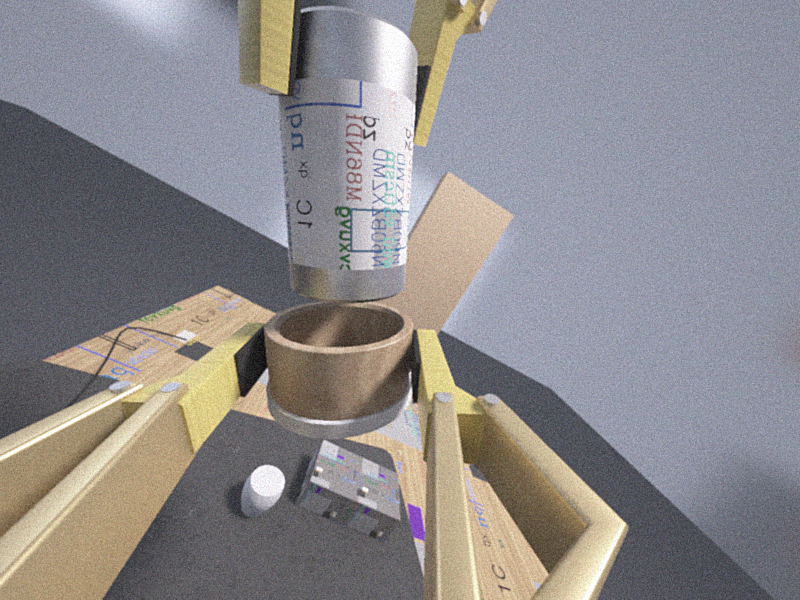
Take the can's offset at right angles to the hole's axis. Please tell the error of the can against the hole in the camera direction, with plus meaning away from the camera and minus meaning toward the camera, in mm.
+8 mm
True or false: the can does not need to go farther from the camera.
True
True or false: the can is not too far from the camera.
False
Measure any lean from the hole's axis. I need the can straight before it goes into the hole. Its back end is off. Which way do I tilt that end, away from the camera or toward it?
Away from the camera.
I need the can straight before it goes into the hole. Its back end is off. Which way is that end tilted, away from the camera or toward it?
Toward the camera.
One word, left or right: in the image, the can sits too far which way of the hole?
right
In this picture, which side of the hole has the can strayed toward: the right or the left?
It has strayed toward the right.
